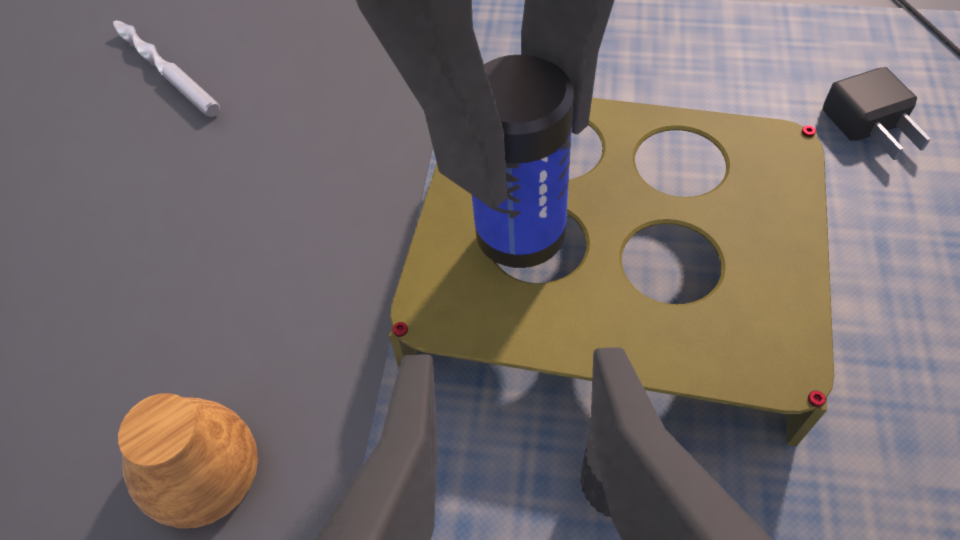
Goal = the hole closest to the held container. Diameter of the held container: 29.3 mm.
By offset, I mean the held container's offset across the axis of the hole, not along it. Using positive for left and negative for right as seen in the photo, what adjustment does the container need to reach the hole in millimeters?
-6.0 mm

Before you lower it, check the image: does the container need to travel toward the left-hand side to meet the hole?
No

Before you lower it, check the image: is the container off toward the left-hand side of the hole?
Yes

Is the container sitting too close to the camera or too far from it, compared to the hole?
Too close
